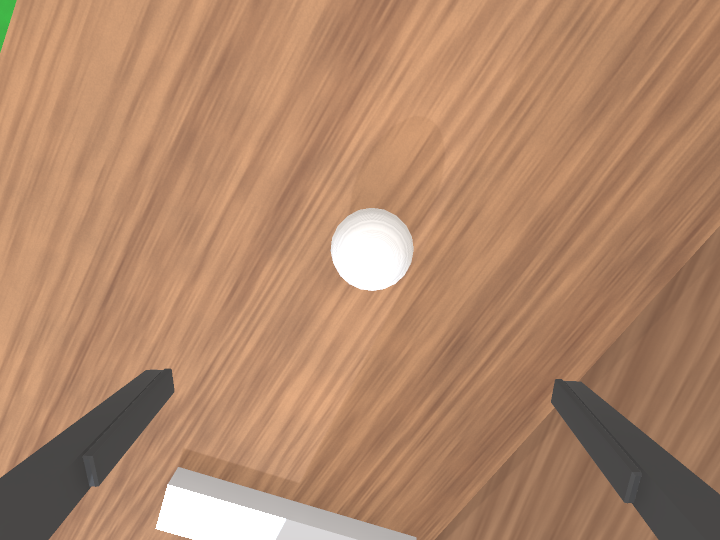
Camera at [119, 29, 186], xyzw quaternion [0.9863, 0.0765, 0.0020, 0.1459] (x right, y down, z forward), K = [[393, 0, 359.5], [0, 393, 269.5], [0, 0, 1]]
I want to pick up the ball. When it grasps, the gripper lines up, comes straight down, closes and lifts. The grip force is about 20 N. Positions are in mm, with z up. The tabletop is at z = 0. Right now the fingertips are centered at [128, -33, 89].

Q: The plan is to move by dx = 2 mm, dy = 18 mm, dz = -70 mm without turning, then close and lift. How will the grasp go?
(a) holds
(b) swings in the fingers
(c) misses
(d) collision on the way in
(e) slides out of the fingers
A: a

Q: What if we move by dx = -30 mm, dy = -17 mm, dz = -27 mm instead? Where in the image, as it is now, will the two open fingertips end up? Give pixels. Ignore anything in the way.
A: [126, 367] and [422, 375]

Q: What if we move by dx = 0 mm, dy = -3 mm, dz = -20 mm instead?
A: [201, 354] and [522, 362]

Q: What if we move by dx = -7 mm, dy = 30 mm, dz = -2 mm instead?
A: [155, 273] and [557, 283]

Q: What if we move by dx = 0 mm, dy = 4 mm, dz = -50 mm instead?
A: [232, 301] and [499, 307]
